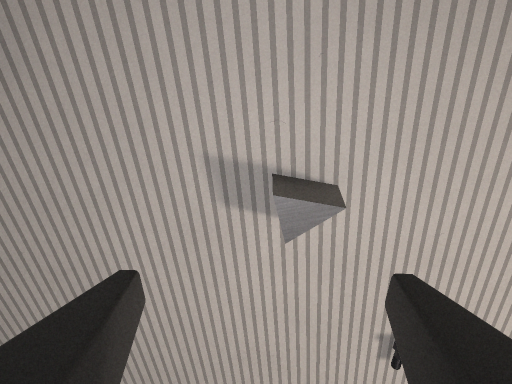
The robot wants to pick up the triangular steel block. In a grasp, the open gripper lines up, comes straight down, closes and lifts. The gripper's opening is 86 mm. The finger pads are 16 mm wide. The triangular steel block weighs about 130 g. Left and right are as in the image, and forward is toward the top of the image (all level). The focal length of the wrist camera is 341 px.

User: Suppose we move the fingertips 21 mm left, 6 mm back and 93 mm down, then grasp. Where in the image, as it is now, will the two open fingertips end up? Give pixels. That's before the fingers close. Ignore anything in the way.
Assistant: (157, 178) and (301, 179)

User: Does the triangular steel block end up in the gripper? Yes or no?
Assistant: No

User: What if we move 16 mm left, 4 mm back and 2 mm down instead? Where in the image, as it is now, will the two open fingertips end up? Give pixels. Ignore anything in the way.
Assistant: (103, 289) and (339, 293)

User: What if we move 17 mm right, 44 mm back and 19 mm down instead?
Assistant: (206, 325) and (393, 328)

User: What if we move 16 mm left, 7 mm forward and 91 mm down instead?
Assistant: (162, 160) and (312, 160)

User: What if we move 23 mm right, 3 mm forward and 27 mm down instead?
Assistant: (215, 233) and (424, 235)
